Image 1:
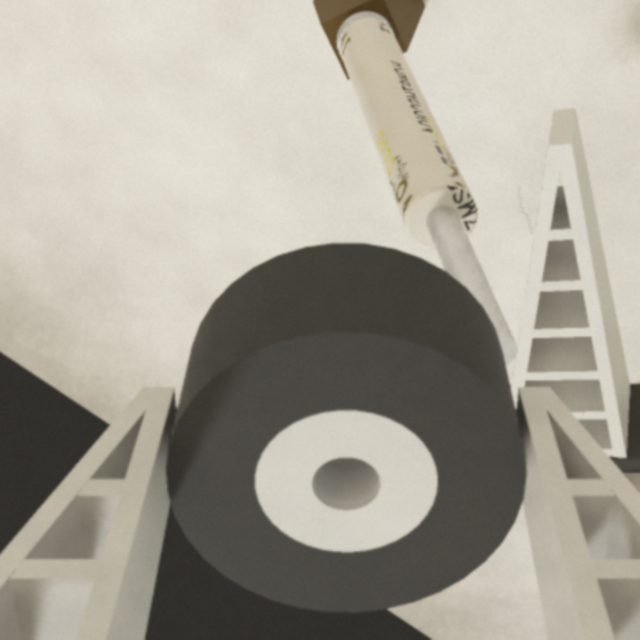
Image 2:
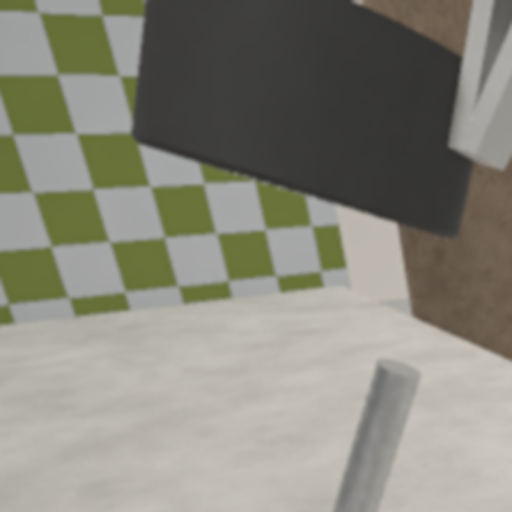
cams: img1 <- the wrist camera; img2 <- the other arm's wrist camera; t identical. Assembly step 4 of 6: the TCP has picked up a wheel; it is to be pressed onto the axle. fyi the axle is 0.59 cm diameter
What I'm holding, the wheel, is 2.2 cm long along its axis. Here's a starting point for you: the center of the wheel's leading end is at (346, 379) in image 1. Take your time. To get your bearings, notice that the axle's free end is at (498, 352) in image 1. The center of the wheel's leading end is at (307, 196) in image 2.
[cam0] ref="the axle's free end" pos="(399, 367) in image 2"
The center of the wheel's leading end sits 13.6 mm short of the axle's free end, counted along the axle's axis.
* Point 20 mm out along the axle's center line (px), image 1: (536, 441)
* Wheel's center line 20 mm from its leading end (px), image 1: (346, 475)
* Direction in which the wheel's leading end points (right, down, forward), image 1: [0.00, -0.52, 0.86]
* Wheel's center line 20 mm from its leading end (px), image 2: (332, 42)
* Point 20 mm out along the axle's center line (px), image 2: (445, 220)
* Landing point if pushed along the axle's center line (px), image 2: (284, 288)
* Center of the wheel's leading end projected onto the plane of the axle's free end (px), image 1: (332, 320)

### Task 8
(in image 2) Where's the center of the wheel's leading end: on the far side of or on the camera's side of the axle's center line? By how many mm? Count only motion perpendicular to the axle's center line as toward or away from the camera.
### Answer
Far side, 20.7 mm

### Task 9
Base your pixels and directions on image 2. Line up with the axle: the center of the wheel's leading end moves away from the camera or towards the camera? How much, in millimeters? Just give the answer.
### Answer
Towards, 20.7 mm

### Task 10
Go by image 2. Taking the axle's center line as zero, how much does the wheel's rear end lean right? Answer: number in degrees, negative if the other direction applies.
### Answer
-5

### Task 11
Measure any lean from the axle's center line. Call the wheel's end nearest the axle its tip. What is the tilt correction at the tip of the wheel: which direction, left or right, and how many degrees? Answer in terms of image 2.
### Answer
Left, 5°

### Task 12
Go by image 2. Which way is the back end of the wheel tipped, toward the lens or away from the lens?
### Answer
Away from the lens

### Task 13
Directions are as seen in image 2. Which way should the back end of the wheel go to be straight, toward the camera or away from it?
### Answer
Toward the camera, by 8°.

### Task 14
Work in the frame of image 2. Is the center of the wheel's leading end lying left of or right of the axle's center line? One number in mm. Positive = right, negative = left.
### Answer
-16.8

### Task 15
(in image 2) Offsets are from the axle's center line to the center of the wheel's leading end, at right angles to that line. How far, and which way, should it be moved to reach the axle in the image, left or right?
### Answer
16.8 mm right
